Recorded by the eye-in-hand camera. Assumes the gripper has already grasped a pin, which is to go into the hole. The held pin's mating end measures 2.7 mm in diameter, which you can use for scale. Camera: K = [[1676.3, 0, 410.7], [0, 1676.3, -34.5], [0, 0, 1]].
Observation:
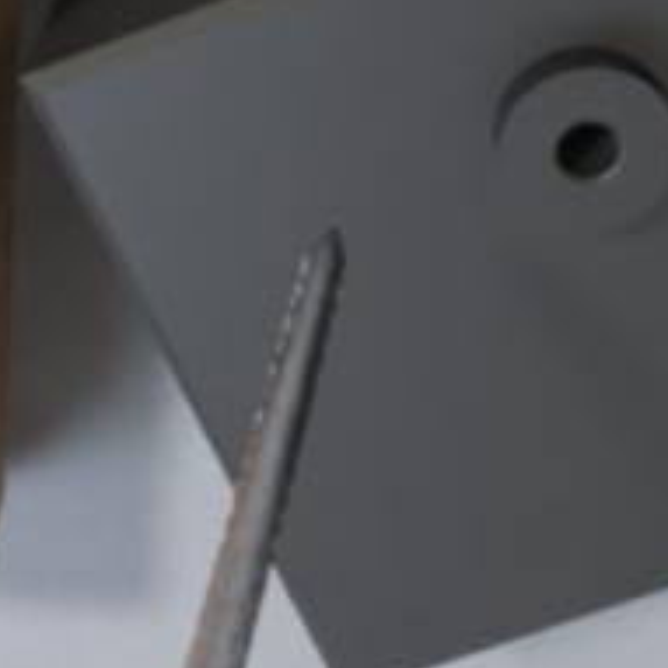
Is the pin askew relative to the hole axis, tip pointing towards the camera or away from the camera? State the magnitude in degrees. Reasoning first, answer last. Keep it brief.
Tip at (335, 229)
30 mm back along its center line: (238, 581)
If it were straight, that would be at (325, 536)
The difference has a component of 40.6 px away from the camera
At about 17.23 px/mm, that's 40.6 / 17.23 = 2.4 mm
Its rear end leans asin(2.4 / 30) = 5° that way, so its tip points towards the camera
=> 5 degrees towards
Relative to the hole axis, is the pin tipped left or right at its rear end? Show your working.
Tip at (335, 229)
30 mm back along its center line: (238, 581)
If it were straight, that would be at (325, 536)
The difference has a component of 94.8 px left
At about 20.81 px/mm, that's 94.8 / 20.81 = 4.6 mm
Its rear end leans asin(4.6 / 30) = 9° that way, so its tip points right
=> Left
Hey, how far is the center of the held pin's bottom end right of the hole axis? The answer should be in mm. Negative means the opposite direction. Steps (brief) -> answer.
Tip at (335, 229), hole at (589, 152)
Gap along the axis ≈ 13.5 mm
Pushed straight in, it lands at (338, 138)
Its miss has a component of 247.2 px left
Scale that way ≈ 13.85 px/mm
Offset = 247.2 / 13.85 = 17.8 mm
=> -17.8
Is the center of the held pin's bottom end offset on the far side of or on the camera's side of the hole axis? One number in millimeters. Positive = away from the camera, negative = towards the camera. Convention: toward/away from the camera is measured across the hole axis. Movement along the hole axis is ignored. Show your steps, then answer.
Tip at (335, 229), hole at (589, 152)
Gap along the axis ≈ 13.5 mm
Pushed straight in, it lands at (338, 138)
Its miss has a component of 45.4 px towards the camera
Scale that way ≈ 12.51 px/mm
Offset = 45.4 / 12.51 = 3.6 mm
=> -3.6
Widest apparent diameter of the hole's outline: 63 px
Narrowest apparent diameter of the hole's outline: 56 px
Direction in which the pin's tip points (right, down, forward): [0.12, -0.43, 0.90]
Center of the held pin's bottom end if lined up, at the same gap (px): (615, 244)
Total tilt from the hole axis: 10 degrees
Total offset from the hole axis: 18.2 mm
